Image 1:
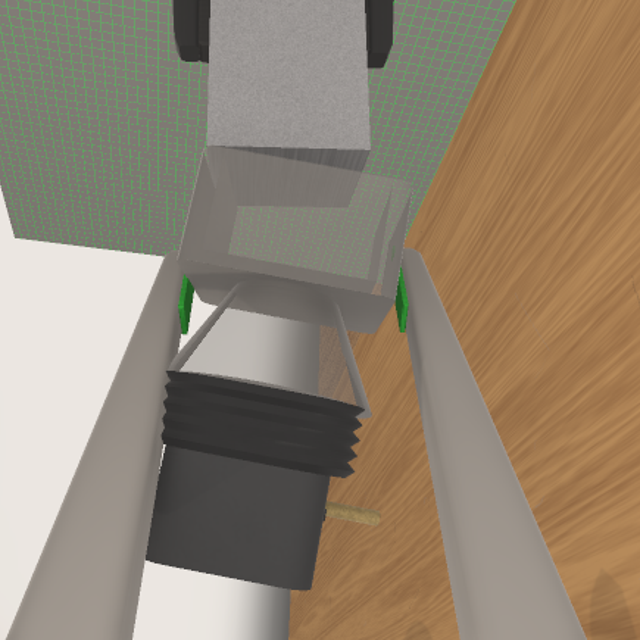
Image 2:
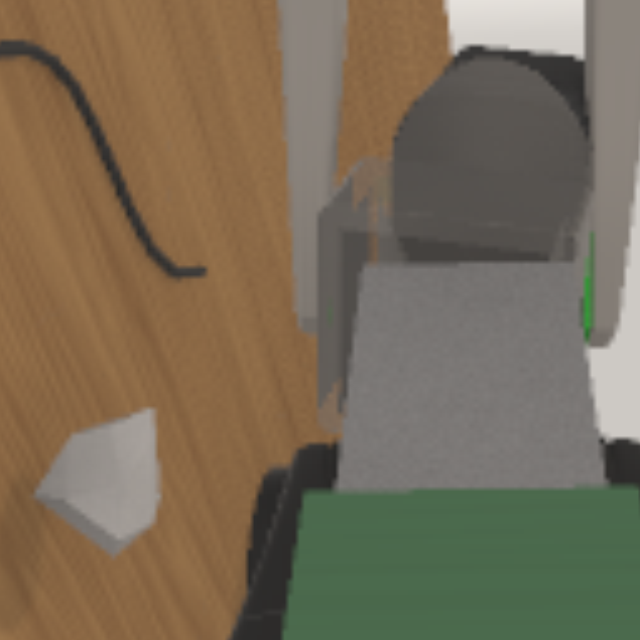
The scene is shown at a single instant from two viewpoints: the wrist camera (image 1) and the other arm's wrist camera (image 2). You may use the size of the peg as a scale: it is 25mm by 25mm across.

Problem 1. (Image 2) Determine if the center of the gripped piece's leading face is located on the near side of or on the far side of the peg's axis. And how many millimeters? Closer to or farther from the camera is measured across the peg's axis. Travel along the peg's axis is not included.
near side, 1 mm

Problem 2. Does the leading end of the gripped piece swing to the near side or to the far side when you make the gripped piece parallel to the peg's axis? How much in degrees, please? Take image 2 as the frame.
far side, 2.2°

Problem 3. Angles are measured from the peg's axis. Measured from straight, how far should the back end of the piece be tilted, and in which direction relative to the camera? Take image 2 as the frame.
2.2°, toward the camera

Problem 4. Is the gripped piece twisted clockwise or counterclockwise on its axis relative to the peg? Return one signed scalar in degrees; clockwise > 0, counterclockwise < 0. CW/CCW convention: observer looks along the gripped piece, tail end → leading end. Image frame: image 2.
-3.9

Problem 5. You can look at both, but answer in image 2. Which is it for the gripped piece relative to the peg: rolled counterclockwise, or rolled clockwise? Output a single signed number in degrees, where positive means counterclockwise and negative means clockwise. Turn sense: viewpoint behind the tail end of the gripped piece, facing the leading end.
3.9

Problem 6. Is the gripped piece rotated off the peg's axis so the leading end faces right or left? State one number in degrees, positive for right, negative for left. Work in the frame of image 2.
-11.2

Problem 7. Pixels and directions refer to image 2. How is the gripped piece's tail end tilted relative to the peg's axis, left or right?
right
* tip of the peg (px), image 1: x=285, y=179
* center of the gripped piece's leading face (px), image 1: x=307, y=198
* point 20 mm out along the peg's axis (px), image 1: x=285, y=295
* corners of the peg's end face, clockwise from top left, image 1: x=206, y=145, x=370, y=149, x=348, y=207, x=213, y=205
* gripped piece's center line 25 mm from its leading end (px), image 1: x=278, y=344
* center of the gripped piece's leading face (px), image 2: x=439, y=338
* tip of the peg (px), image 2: x=469, y=356
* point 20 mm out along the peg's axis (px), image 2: x=468, y=286
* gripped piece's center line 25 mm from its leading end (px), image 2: x=476, y=262
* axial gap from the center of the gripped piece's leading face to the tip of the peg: 4 mm
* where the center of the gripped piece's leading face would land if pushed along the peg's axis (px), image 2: x=439, y=351
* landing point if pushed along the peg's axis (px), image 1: x=306, y=178
